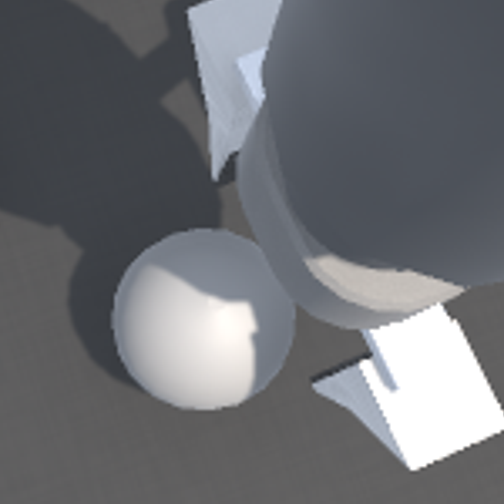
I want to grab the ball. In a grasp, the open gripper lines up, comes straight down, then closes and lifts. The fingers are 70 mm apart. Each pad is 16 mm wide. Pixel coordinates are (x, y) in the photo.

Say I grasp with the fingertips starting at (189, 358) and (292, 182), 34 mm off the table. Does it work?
No
